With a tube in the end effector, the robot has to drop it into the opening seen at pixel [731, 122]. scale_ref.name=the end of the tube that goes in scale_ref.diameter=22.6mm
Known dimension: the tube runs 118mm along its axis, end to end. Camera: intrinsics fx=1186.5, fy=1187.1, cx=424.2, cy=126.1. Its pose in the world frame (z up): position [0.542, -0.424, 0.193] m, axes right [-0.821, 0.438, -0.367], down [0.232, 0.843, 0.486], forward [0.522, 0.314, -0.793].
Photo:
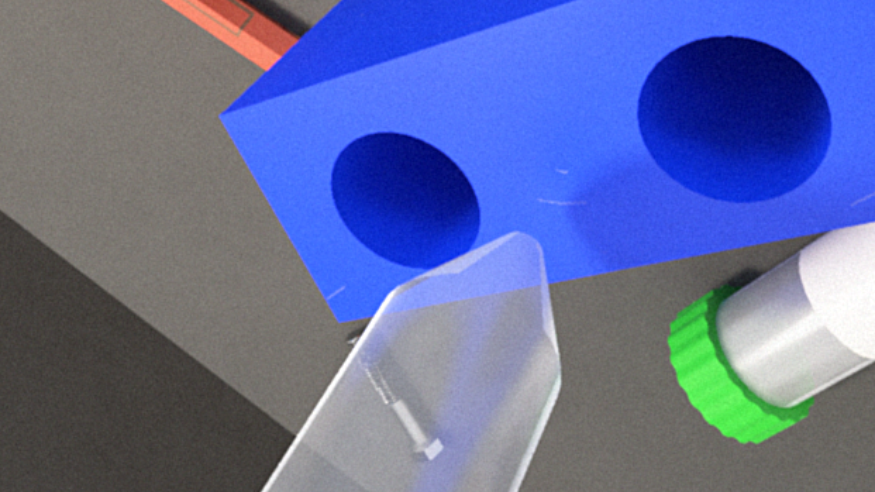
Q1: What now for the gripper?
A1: Shift the tube 17.2 mm right and 23.0 mm closer to the camera. Then slide it straight in.
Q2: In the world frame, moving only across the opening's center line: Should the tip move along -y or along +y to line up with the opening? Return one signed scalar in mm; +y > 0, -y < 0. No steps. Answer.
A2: -5.3
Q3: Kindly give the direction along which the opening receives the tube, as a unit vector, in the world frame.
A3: [0.00, 0.00, -1.00]
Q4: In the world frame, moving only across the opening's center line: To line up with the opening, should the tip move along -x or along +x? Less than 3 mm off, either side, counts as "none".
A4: -x
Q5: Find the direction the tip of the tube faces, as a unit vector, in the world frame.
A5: [-0.02, -0.02, -1.00]
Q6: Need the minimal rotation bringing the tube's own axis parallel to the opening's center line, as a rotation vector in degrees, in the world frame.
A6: [1, -1, 0]
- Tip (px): [521, 249]
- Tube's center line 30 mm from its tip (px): [435, 412]
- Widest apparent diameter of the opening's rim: 196 px
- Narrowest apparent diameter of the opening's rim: 164 px
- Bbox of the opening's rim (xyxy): [637, 35, 831, 202]
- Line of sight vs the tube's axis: 42°
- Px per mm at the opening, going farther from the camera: 7.1
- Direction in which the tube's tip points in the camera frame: [0.38, -0.51, 0.77]
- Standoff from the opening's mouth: 11.0 mm
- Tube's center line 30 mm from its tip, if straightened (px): [438, 407]
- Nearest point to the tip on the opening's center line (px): [716, 168]
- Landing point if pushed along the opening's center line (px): [546, 203]
